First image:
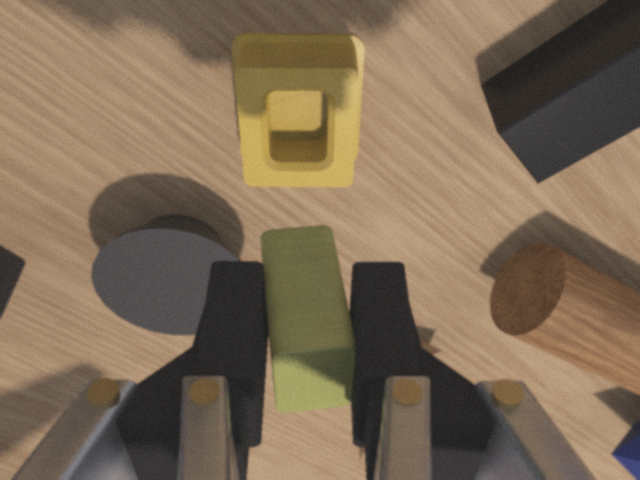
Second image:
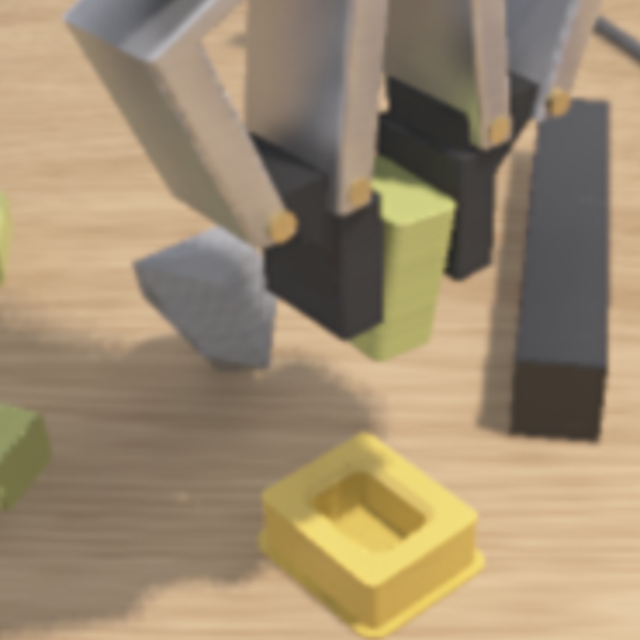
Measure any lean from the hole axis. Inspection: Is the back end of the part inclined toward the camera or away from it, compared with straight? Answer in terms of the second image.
The back end is inclined 2° away from the camera.

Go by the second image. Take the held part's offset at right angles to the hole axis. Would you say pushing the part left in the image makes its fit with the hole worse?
No

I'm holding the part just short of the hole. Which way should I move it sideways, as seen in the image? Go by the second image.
Left.

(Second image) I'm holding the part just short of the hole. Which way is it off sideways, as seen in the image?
Right.

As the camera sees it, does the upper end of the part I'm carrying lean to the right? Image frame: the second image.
Yes
